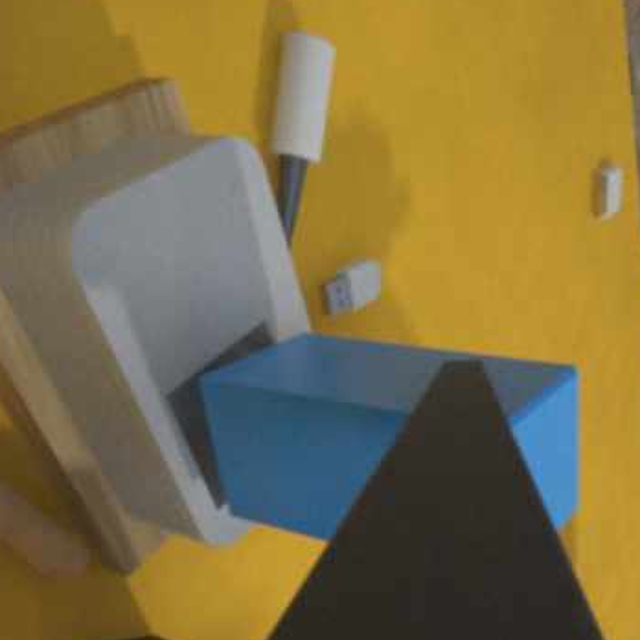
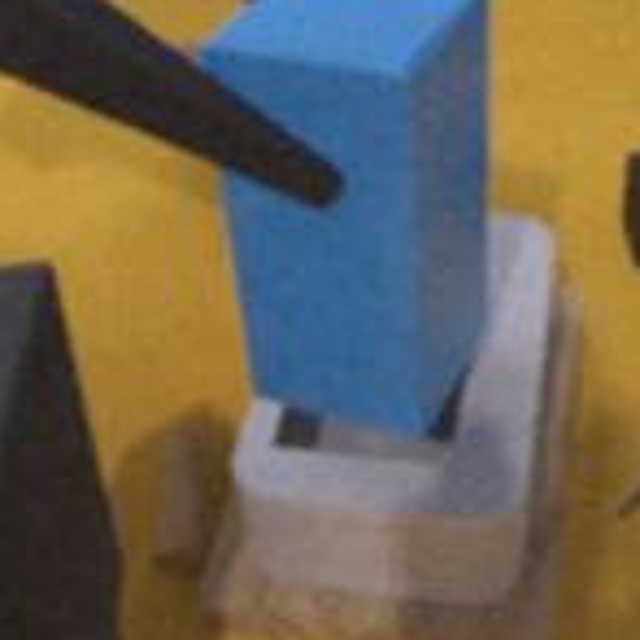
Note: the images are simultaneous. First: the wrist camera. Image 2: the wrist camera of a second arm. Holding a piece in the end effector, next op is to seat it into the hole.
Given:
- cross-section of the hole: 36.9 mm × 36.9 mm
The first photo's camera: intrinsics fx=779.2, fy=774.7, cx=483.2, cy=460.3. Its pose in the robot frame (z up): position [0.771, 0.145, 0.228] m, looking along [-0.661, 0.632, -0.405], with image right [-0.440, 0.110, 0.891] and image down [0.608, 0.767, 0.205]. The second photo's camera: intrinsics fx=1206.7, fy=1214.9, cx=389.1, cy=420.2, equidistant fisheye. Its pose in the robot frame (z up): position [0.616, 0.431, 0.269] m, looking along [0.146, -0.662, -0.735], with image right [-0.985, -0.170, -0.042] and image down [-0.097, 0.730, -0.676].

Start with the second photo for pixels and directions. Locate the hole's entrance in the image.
(375, 390)
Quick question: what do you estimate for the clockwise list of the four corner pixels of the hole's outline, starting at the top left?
(309, 323), (472, 337), (450, 465), (270, 447)
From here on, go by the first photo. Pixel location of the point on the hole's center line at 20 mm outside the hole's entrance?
(302, 429)
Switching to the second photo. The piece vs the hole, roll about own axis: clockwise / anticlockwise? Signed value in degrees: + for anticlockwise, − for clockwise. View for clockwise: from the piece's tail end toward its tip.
-13
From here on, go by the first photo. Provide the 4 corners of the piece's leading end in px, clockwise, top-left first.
(199, 379), (297, 337), (316, 453), (228, 508)
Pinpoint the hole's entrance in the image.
(241, 415)
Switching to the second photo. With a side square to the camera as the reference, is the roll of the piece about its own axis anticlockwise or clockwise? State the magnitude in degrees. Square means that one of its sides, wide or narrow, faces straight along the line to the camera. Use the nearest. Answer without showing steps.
clockwise, 26°
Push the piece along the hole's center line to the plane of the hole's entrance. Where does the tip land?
(375, 390)
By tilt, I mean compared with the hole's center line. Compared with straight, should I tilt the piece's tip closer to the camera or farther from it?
Farther from the camera.
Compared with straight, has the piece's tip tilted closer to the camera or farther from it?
Closer to the camera.
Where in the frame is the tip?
(373, 364)
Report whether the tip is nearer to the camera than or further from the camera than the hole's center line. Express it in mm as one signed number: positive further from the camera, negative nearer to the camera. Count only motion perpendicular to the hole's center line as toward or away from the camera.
0.0
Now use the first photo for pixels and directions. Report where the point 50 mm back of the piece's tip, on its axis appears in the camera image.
(428, 452)
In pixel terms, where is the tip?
(264, 420)
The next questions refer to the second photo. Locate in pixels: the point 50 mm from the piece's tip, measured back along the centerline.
(359, 156)
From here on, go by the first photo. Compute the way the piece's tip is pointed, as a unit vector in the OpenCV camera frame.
[-0.88, -0.17, 0.45]
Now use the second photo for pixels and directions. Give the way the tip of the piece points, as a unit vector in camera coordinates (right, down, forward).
[0.04, 0.72, 0.70]
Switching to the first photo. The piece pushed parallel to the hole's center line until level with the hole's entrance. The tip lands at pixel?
(241, 415)
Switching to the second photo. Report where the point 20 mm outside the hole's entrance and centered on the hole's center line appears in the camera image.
(370, 320)
